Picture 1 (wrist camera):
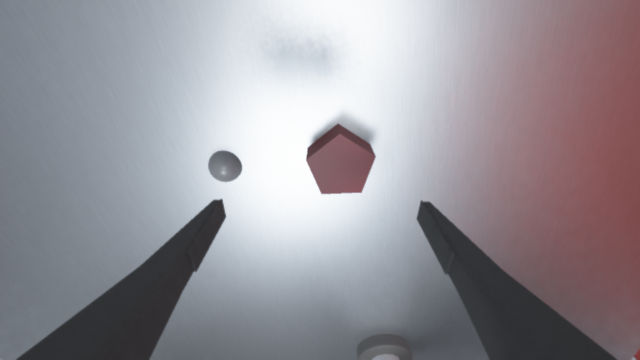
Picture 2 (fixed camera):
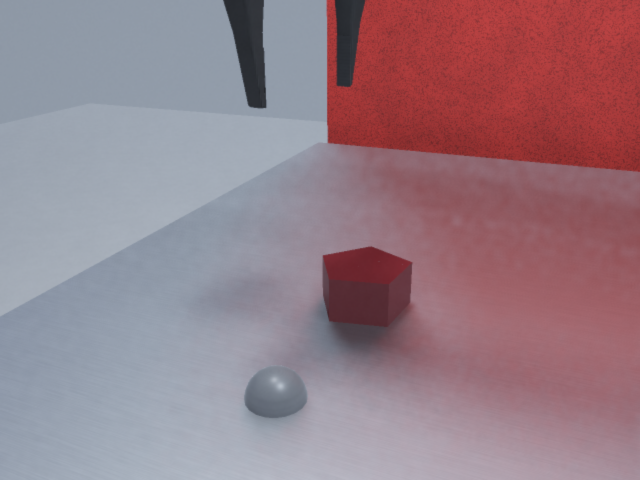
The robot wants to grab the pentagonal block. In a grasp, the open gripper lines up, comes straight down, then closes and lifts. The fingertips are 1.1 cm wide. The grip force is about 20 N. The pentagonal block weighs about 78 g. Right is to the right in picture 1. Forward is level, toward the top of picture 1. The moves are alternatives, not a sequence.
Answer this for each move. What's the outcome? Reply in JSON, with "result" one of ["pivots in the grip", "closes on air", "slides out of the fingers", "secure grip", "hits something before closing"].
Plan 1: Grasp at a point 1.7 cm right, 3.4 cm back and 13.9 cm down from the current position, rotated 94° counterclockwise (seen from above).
{"result": "secure grip"}
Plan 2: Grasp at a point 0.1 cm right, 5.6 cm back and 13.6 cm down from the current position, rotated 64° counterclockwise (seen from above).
{"result": "hits something before closing"}
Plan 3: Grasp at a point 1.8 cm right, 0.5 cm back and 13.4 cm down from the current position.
{"result": "slides out of the fingers"}
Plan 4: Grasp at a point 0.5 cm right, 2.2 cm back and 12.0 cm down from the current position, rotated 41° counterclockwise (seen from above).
{"result": "secure grip"}
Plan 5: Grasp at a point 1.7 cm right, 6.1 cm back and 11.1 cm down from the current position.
{"result": "closes on air"}
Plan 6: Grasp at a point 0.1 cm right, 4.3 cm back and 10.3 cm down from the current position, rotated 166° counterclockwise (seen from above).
{"result": "closes on air"}
